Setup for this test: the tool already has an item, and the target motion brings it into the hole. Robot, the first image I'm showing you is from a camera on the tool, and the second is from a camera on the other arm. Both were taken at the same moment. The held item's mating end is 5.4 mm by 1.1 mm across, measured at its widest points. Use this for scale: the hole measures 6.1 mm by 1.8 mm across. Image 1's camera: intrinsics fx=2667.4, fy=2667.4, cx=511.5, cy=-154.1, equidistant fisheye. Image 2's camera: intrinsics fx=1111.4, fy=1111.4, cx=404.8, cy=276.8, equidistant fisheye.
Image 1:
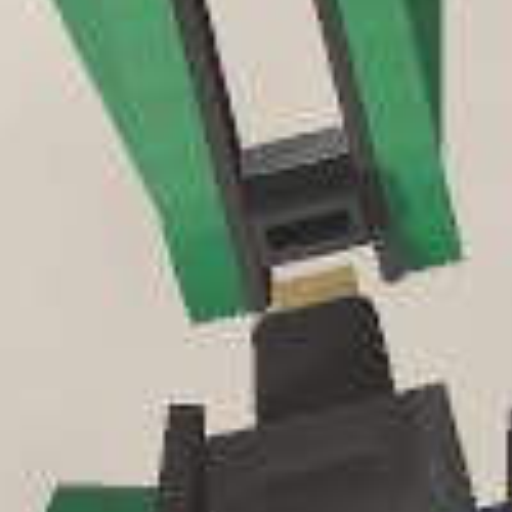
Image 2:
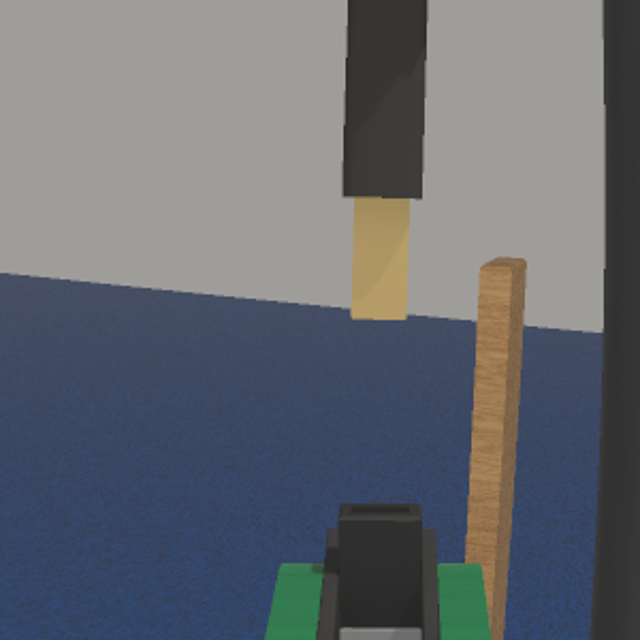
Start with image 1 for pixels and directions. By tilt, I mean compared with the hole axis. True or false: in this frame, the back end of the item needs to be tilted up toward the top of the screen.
True

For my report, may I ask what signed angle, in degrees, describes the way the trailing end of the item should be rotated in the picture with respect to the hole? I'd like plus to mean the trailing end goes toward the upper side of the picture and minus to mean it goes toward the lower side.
+6°

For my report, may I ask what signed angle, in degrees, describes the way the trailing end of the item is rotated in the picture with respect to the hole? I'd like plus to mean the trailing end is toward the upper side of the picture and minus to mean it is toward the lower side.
-6°

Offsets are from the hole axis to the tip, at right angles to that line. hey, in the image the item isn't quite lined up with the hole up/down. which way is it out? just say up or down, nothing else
up
